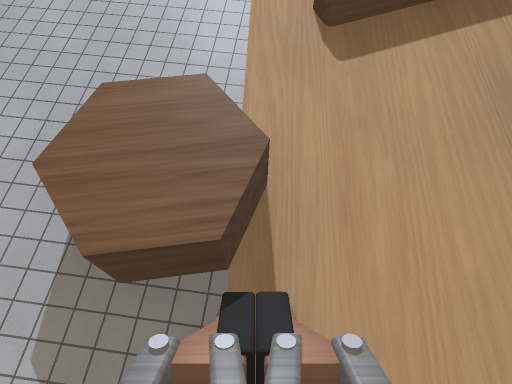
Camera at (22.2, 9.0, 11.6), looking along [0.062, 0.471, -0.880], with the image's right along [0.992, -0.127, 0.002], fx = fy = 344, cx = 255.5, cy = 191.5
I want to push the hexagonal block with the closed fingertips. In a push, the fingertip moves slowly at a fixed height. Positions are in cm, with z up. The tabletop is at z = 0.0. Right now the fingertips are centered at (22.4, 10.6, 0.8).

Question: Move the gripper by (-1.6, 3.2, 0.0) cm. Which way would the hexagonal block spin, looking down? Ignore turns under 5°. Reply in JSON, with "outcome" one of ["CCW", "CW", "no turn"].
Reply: {"outcome": "no turn"}
